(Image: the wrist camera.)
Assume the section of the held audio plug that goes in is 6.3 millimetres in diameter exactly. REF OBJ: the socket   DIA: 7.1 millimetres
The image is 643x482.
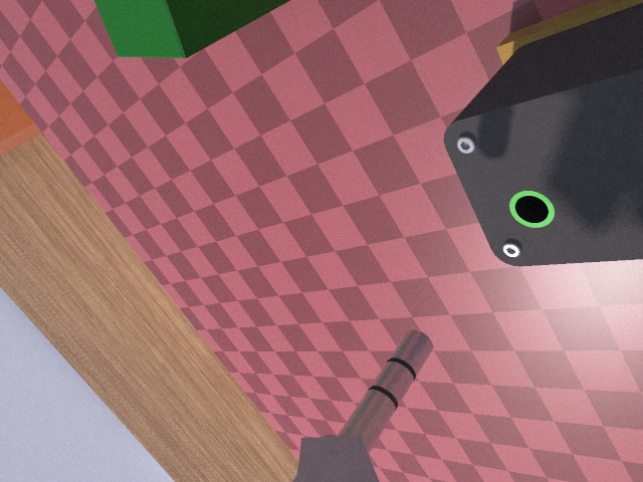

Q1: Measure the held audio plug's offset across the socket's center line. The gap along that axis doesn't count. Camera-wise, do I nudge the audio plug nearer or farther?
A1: nearer
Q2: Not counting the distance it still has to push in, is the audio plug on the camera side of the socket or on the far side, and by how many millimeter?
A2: On the far side, 17.6 mm.
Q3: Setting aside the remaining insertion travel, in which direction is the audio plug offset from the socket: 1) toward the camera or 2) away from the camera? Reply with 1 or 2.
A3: 2
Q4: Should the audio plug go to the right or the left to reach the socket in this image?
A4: The right
